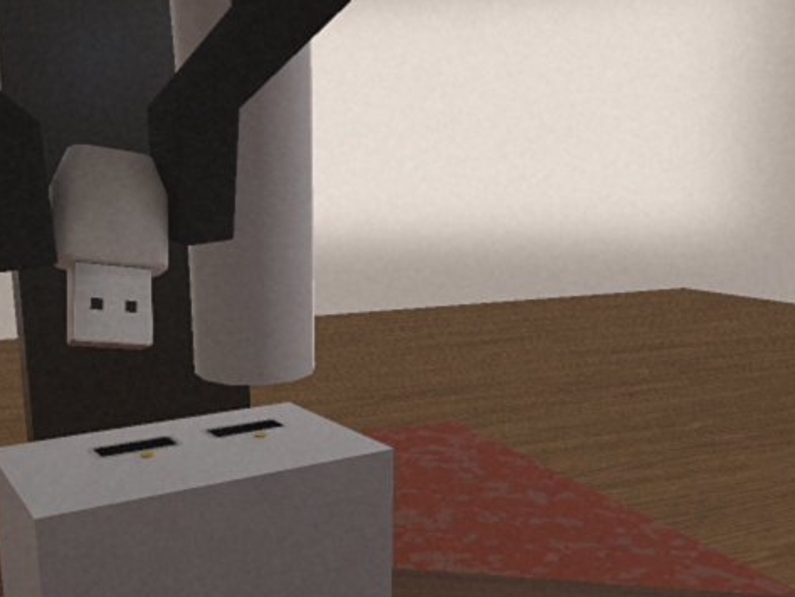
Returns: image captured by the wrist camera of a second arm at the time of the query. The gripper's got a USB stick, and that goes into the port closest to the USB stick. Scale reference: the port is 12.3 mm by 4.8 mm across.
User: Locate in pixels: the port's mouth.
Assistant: (135, 446)

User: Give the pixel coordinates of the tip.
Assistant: (109, 345)

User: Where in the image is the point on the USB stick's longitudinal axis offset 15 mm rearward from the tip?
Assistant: (109, 248)

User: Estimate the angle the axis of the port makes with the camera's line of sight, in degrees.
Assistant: 73

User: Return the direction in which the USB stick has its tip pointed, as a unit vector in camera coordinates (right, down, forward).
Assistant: [0.02, 0.99, -0.13]

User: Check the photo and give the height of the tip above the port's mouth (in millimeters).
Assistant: 16

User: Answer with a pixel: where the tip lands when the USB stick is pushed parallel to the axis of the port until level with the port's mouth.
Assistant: (116, 445)

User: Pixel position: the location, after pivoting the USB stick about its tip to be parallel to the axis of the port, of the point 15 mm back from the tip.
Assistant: (102, 244)

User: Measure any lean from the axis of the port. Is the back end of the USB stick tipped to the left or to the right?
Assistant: right

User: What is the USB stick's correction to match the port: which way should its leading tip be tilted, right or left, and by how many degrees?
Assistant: Right, 4 degrees

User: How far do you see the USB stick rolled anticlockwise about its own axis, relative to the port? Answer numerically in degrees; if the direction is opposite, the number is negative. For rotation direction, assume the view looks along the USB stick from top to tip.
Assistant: 0

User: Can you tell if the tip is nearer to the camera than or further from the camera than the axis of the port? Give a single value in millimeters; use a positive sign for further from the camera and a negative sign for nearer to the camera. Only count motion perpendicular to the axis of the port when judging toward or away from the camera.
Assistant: 1

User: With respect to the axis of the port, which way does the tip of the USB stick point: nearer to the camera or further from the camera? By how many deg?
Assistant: 20 deg nearer

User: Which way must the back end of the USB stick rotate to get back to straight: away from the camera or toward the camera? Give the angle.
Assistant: Toward the camera, 20°
